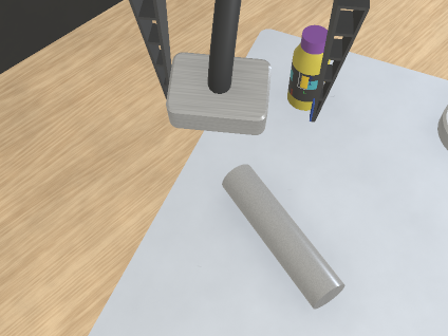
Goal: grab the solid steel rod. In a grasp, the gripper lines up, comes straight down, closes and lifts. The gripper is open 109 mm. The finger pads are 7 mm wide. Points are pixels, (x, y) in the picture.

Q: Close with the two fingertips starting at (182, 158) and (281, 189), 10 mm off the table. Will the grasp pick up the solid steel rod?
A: No.
